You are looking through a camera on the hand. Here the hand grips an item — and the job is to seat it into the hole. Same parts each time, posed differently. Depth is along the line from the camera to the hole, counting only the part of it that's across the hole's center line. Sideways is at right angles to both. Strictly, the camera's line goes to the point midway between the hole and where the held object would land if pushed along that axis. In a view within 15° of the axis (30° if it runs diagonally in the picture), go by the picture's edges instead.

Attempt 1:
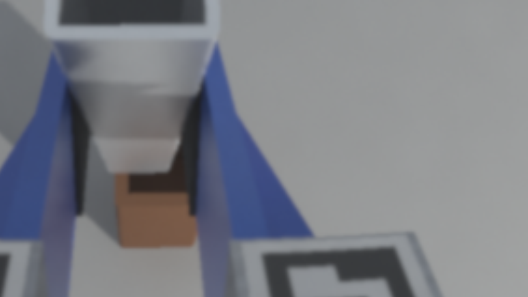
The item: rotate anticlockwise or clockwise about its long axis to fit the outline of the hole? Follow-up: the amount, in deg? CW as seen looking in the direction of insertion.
Anticlockwise, 0.5°
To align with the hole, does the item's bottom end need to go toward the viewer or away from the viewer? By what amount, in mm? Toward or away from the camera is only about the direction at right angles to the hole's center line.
Toward, 0.2 mm
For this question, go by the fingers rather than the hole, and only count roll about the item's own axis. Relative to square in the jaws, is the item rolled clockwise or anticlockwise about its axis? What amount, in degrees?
0.0°

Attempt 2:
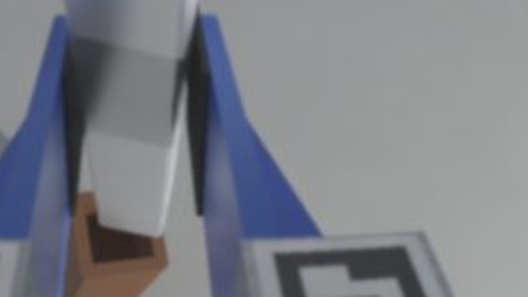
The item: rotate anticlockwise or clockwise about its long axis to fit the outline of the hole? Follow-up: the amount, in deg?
Anticlockwise, 21.6°
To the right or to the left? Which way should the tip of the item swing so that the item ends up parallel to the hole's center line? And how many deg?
Left, 8.3°
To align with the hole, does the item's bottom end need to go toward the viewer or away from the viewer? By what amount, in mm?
Toward, 0.1 mm
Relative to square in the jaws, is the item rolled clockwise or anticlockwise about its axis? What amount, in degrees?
Clockwise, 12.4°

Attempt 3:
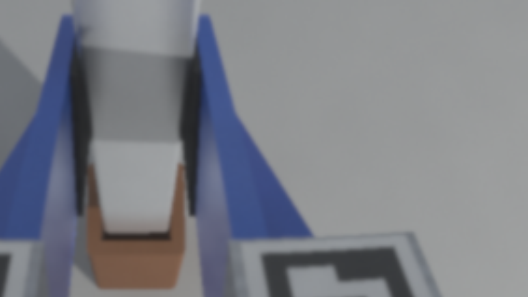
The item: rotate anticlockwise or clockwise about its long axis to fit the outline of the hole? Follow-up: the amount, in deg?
0.0°
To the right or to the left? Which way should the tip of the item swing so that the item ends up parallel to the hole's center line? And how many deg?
0.0°
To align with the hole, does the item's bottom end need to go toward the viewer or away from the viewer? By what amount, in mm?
0.0 mm
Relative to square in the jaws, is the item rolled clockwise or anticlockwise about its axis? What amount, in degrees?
0.0°

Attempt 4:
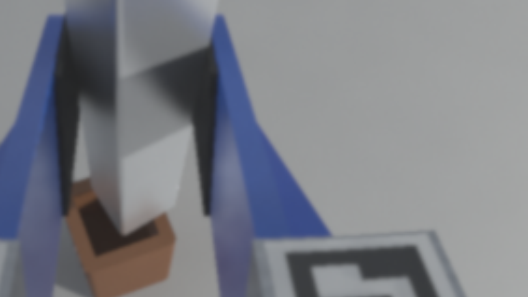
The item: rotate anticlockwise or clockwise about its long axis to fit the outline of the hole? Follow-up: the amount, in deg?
Clockwise, 10.6°
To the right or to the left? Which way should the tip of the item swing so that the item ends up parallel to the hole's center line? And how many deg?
Right, 0.5°
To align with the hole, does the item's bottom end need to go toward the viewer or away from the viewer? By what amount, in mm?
Toward, 2.5 mm
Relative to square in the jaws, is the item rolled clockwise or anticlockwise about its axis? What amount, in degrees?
Anticlockwise, 31.2°

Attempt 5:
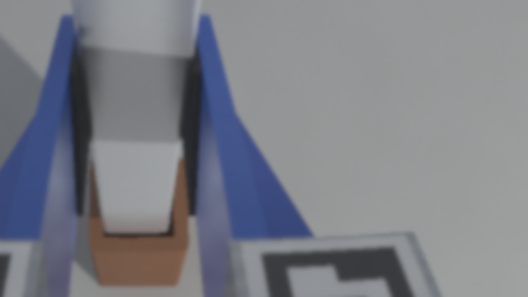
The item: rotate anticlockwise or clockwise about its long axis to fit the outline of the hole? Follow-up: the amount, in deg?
0.0°
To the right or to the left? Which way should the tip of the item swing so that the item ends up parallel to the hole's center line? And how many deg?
Right, 0.1°
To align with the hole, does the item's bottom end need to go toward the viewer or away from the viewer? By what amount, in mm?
Away, 0.3 mm
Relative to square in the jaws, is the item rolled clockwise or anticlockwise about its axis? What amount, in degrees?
0.0°

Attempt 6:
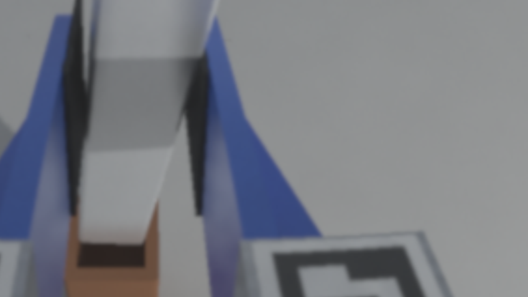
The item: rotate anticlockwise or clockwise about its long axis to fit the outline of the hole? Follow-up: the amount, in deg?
0.0°
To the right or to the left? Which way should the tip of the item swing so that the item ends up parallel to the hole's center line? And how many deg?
Right, 4.3°
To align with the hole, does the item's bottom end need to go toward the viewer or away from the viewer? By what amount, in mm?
Toward, 0.5 mm
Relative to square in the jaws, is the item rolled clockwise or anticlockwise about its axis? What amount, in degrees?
Clockwise, 0.4°

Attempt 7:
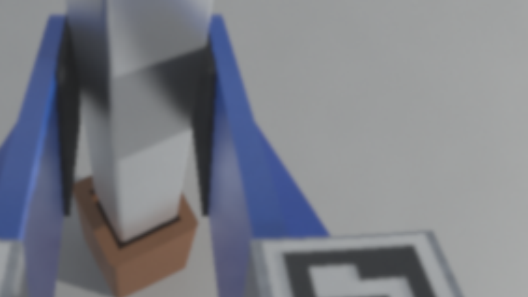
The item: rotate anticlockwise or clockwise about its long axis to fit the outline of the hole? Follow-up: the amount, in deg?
0.0°
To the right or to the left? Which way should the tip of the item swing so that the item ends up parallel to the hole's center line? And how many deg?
Left, 0.2°
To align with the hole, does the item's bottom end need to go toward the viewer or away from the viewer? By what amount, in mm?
Away, 0.4 mm
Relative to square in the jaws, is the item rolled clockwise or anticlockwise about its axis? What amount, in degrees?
Anticlockwise, 26.5°

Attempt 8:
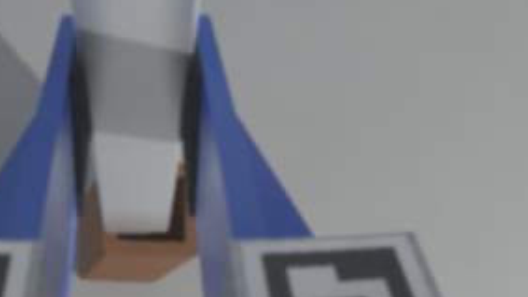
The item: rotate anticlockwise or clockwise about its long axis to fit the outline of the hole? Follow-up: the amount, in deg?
0.0°
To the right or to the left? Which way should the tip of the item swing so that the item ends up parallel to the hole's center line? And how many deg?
Left, 11.5°
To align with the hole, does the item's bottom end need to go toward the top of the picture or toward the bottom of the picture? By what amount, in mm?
Down, 0.4 mm
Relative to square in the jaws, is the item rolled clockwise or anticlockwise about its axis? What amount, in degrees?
0.0°
